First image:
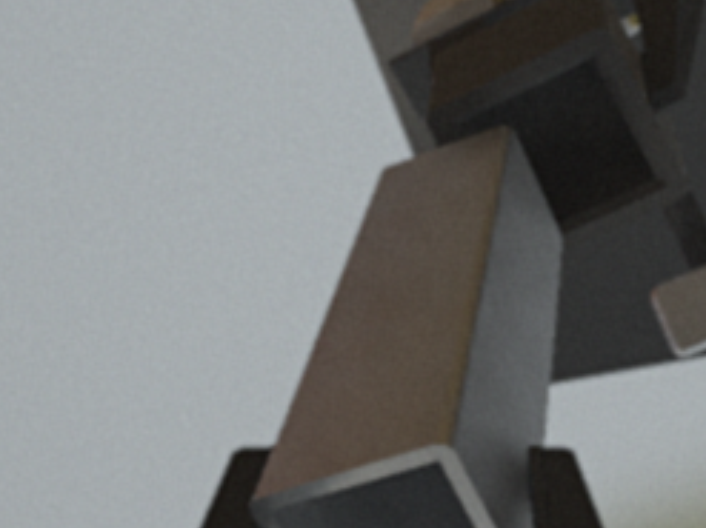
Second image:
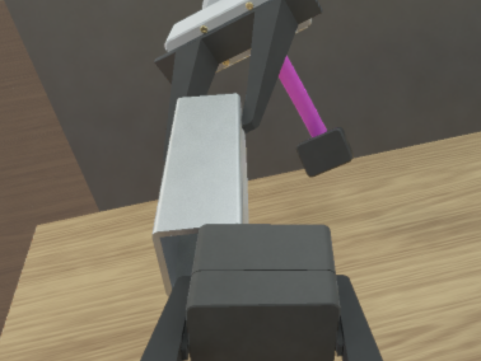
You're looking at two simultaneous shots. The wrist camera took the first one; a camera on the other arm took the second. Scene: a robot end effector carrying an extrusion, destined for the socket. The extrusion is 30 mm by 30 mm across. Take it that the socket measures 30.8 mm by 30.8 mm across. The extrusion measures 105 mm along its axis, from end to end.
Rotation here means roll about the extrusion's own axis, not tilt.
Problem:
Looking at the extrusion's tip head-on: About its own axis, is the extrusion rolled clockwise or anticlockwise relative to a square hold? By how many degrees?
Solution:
26° clockwise

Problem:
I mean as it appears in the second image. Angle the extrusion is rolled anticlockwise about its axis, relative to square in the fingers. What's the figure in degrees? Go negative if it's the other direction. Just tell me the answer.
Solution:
-26

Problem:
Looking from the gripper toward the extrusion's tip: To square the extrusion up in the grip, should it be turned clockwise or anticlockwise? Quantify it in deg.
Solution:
26° clockwise

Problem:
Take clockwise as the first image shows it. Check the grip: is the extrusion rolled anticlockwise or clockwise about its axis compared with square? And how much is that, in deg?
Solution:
26° anticlockwise
